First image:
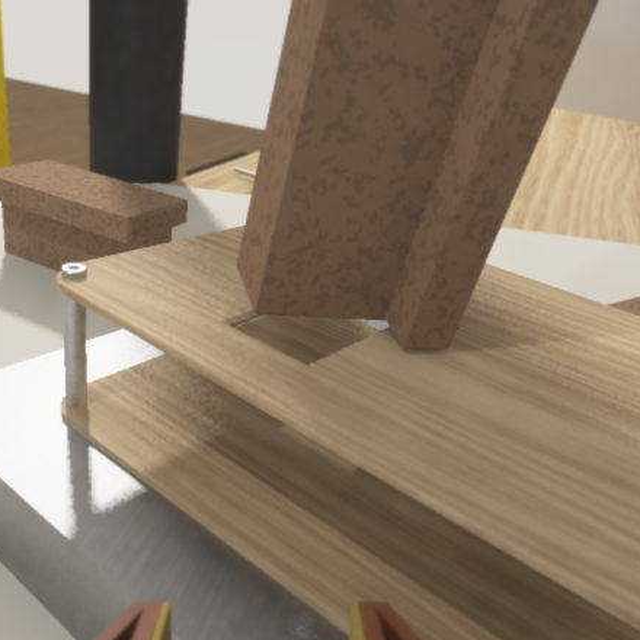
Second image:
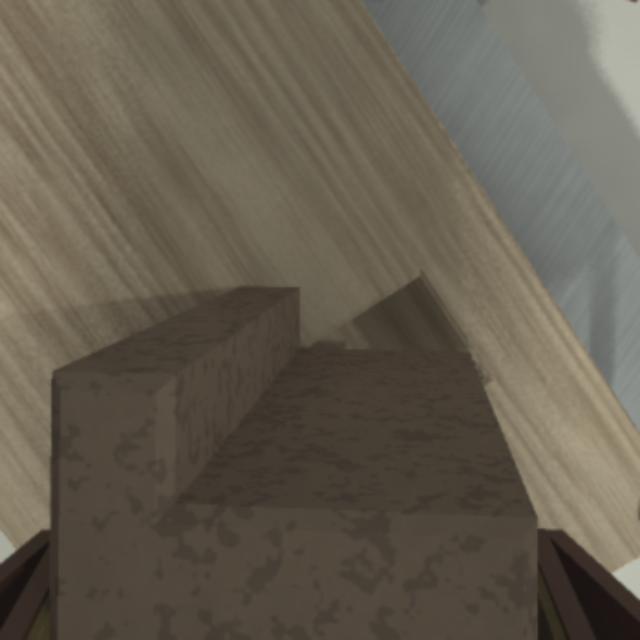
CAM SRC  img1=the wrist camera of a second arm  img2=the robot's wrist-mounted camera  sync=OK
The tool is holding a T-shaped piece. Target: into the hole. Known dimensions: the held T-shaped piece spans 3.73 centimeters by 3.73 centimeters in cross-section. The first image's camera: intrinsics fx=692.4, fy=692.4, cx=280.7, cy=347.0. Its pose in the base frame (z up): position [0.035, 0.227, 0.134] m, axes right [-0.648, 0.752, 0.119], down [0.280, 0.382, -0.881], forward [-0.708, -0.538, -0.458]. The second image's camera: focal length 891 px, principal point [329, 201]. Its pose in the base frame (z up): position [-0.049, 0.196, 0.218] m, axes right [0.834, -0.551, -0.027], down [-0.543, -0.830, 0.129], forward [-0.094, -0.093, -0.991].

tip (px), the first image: [330, 298]
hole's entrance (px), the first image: [329, 315]
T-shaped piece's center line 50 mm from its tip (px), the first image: [405, 47]
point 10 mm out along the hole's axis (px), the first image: [336, 270]
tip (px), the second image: [353, 401]
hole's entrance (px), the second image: [351, 391]
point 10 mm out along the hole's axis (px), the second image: [351, 413]
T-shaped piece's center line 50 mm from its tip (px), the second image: [323, 501]
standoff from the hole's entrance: 3.7 mm
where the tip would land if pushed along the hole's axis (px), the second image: [353, 394]
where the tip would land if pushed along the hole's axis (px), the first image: [327, 314]
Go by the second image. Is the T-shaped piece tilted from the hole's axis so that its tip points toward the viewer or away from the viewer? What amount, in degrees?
away, 7.9°
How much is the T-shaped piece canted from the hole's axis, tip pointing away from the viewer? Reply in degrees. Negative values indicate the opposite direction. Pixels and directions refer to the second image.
7.9
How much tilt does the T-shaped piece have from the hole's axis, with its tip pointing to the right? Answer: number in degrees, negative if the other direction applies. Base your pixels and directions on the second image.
3.7
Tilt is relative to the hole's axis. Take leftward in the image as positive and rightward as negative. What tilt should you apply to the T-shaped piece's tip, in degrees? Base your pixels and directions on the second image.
3.7°
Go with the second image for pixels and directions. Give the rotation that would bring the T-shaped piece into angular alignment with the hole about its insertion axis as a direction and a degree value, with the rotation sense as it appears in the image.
anticlockwise 33.5 deg
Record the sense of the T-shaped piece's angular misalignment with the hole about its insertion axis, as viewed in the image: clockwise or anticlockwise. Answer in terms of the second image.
clockwise
